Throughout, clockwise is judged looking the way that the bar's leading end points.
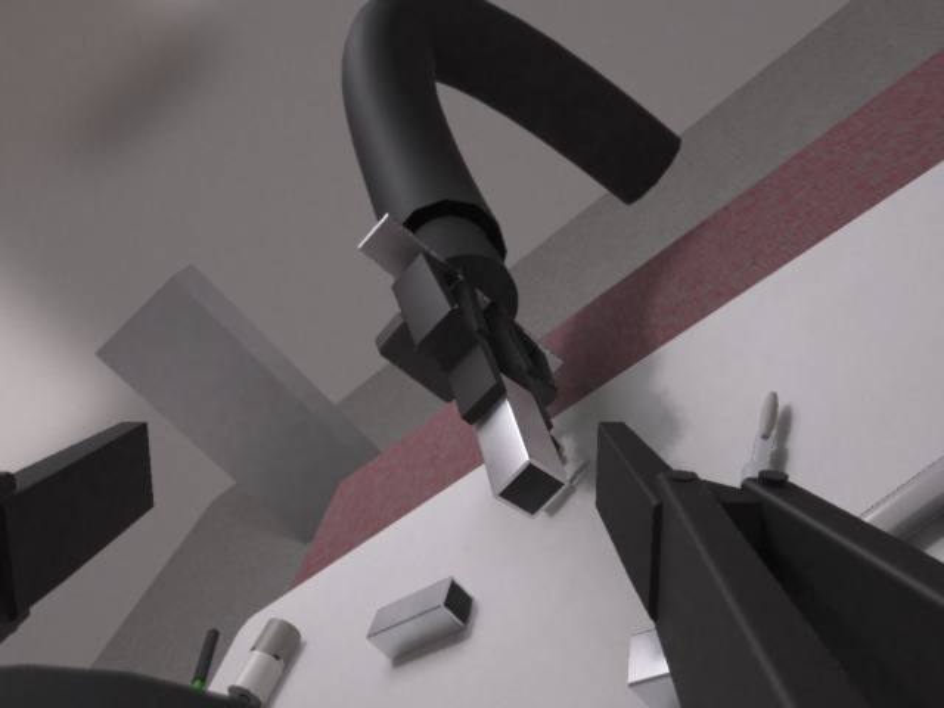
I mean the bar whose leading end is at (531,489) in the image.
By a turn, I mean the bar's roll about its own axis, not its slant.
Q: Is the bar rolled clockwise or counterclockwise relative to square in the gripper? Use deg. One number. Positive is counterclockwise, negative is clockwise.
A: -4
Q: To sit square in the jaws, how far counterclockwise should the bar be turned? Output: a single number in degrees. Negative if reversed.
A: 4
